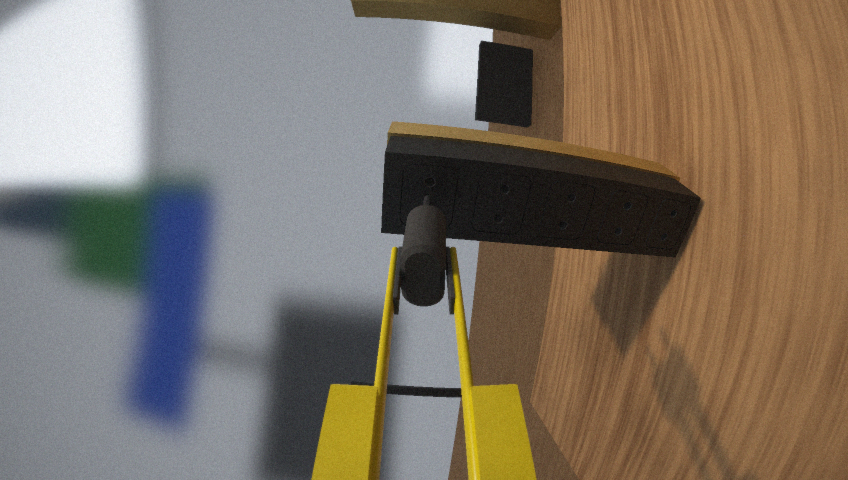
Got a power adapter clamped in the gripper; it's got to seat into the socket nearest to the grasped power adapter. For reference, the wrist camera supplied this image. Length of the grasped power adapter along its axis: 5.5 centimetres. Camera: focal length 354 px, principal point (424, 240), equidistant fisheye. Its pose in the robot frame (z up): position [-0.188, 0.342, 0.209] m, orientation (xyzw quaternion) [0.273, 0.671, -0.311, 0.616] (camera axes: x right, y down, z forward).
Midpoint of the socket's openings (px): (428, 197)
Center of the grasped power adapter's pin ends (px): (428, 213)
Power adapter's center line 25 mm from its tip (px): (425, 240)
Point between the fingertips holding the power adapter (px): (423, 254)
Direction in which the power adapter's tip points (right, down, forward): [0.05, -0.57, 0.82]
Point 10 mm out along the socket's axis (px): (428, 205)
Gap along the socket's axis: 12.6 mm
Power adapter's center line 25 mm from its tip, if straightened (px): (428, 237)
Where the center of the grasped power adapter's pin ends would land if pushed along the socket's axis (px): (427, 203)

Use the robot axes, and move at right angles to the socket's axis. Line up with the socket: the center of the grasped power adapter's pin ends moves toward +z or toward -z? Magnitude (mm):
+z, 0.2 mm

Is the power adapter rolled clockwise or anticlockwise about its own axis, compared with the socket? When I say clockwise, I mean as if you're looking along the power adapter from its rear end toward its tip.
Anticlockwise

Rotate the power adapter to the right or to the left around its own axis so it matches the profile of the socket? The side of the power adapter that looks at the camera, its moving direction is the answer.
Right

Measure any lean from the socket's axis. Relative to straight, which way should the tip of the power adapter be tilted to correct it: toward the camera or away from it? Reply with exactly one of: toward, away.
away

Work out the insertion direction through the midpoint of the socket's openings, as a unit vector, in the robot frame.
[0.17, -0.99, 0.00]

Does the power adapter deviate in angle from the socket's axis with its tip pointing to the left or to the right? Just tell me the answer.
Right

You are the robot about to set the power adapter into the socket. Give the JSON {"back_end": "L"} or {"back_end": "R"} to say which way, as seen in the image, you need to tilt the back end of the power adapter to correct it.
{"back_end": "R"}

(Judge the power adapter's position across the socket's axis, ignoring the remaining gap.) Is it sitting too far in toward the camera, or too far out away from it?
Too far out away from it

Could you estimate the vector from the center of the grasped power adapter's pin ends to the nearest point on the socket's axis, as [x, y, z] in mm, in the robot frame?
[-3.9, -0.7, 0.2]
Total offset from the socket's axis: 4.0 mm
